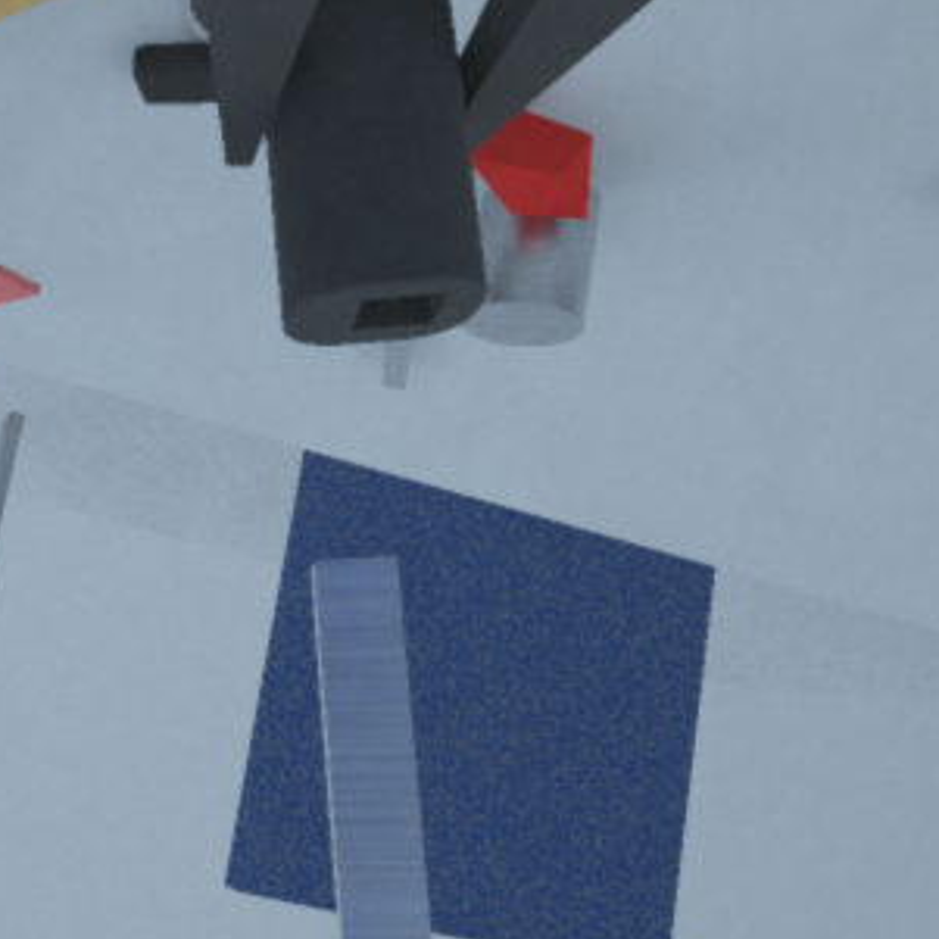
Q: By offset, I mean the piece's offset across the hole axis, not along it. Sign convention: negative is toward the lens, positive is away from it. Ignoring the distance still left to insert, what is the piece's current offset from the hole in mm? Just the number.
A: 6.1
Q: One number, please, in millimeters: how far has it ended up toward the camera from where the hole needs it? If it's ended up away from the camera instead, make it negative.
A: -6.1 mm
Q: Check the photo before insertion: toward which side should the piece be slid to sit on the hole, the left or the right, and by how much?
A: The right, 7.4 mm
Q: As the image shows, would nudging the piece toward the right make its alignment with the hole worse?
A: No
